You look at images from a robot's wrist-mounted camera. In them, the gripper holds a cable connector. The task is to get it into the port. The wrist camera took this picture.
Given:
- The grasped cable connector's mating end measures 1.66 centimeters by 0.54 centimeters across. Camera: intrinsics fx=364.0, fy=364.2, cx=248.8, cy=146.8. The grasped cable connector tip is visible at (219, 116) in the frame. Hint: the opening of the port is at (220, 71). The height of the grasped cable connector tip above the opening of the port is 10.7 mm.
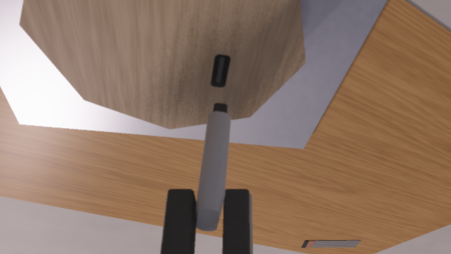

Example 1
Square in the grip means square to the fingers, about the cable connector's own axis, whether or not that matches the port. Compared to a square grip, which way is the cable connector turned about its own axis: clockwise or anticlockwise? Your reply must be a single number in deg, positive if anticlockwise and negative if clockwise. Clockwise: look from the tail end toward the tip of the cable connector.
-8
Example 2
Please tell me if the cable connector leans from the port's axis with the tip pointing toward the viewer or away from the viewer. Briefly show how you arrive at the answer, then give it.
Tip at (219, 116)
30 mm back along its center line: (212, 180)
If it were straight, that would be at (217, 182)
The difference has a component of 1.4 px toward the viewer
At about 1.38 px/mm, that's 1.4 / 1.38 = 1.0 mm
Its tail end leans asin(1.0 / 30) = 2° that way, so its tip points away from the viewer
=> Away
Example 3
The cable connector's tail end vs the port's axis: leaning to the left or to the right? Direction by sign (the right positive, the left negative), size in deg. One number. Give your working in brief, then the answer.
Tip at (219, 116)
30 mm back along its center line: (212, 180)
If it were straight, that would be at (217, 182)
The difference has a component of 5.6 px to the left
At about 2.82 px/mm, that's 5.6 / 2.82 = 2.0 mm
Its tail end leans asin(2.0 / 30) = 4° that way, so its tip points to the right
=> -4
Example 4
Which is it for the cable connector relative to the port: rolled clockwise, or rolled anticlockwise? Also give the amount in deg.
2° anticlockwise
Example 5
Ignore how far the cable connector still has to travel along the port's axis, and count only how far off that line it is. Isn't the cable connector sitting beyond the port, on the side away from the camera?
Yes
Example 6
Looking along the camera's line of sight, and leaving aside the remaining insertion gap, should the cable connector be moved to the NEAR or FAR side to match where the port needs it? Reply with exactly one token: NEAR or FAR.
NEAR
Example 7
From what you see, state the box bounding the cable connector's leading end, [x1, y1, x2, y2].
[210, 101, 228, 130]
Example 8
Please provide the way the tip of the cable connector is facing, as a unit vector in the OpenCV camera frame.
[0.03, -0.80, 0.60]
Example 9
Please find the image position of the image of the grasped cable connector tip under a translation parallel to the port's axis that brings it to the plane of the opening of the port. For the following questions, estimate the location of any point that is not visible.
(219, 96)
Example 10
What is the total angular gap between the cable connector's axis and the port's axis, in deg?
4
